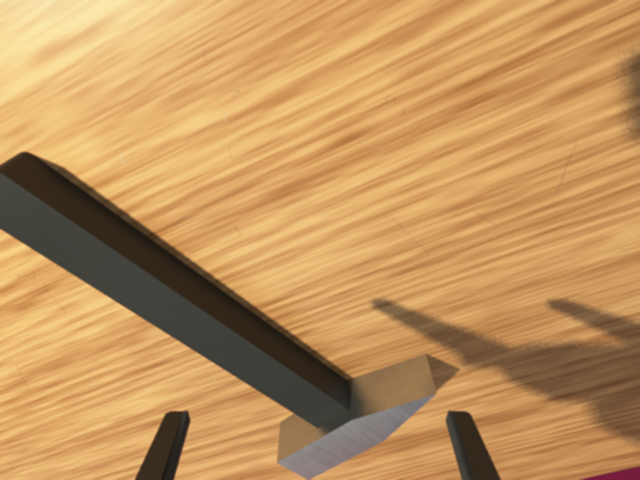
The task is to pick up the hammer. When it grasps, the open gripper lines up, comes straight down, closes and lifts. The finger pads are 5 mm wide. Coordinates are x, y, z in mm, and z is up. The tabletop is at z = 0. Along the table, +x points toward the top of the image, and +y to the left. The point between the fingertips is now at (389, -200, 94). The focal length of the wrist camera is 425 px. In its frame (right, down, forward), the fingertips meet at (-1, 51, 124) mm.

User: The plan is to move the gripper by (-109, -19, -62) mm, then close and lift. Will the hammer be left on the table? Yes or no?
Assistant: Yes

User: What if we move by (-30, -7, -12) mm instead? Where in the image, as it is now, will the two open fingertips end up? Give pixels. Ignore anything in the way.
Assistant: (230, 439) and (442, 439)

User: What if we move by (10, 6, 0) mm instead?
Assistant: (161, 393) and (429, 393)
